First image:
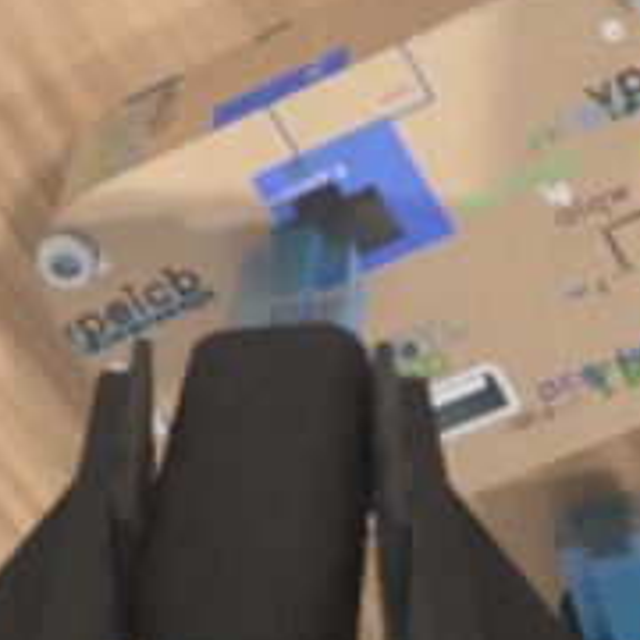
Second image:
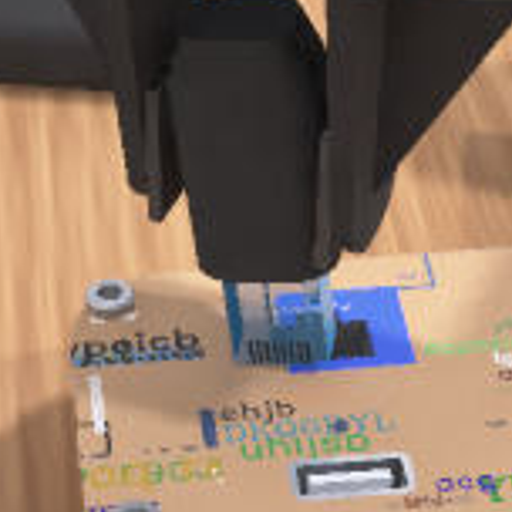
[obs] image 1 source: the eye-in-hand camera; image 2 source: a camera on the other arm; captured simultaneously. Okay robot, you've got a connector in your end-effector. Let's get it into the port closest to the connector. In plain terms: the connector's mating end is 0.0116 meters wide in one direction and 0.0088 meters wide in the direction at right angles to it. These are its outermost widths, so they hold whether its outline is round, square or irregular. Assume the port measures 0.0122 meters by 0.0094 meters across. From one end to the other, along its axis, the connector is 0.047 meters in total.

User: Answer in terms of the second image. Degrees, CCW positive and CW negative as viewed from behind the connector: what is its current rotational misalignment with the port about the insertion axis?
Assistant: -16°
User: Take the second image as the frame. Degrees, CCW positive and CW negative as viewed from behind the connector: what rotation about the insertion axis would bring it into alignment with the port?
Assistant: 16°
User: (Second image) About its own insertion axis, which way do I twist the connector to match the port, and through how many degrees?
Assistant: Counterclockwise, through 16 degrees.
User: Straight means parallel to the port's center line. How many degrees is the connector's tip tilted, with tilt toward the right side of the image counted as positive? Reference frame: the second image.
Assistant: 7°
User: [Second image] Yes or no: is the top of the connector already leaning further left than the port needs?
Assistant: yes
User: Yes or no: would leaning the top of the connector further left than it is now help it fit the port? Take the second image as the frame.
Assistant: no
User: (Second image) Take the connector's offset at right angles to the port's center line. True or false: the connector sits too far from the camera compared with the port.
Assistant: False
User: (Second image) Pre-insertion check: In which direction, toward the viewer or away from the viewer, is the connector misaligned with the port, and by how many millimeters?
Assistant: Toward the viewer, 2.6 mm
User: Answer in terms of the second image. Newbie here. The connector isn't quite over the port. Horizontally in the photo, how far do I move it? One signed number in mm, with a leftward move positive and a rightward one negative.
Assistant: -4.5 mm
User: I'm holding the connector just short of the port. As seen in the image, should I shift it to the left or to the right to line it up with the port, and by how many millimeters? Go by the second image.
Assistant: To the right, 4.5 mm
